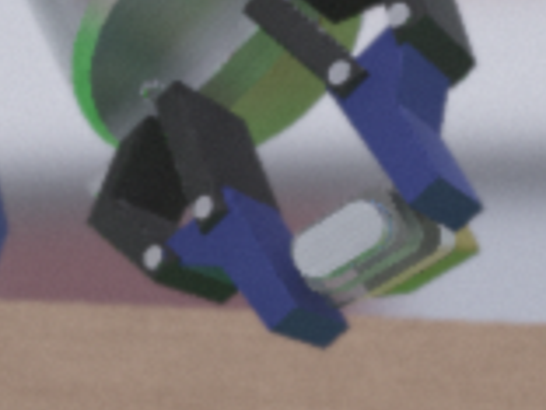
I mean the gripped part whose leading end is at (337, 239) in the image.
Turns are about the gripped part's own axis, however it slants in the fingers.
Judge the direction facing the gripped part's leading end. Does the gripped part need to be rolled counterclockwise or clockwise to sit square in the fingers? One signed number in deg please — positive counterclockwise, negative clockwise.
+10
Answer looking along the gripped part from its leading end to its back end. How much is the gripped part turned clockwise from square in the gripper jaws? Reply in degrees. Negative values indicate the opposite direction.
+10
